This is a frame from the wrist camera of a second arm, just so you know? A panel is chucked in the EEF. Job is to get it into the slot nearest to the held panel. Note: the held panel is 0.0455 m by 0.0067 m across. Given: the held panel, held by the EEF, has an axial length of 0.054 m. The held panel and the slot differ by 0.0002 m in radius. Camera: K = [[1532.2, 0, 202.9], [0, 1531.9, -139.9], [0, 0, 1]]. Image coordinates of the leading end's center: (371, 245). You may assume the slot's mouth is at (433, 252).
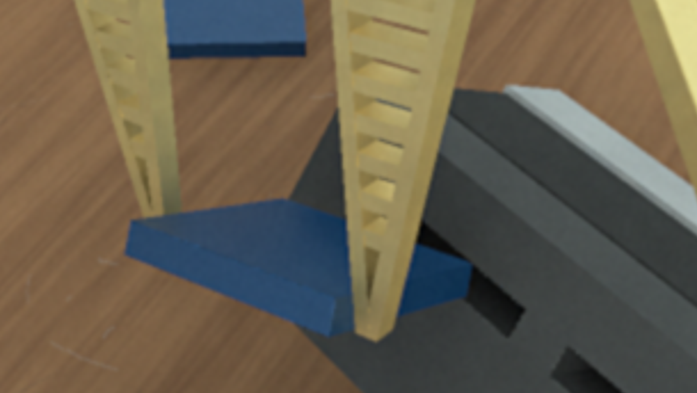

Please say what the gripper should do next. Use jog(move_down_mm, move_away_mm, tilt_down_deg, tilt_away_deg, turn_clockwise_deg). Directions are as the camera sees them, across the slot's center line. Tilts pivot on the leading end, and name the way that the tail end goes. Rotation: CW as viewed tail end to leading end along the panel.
jog(2.0, -9.9, -5, 6, 19)
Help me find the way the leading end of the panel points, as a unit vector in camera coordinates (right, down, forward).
[0.58, 0.10, 0.81]
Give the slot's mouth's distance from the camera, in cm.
33.1 cm
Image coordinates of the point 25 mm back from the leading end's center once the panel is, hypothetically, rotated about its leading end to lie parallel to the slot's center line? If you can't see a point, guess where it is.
(297, 248)
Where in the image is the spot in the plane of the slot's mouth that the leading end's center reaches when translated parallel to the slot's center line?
(393, 244)
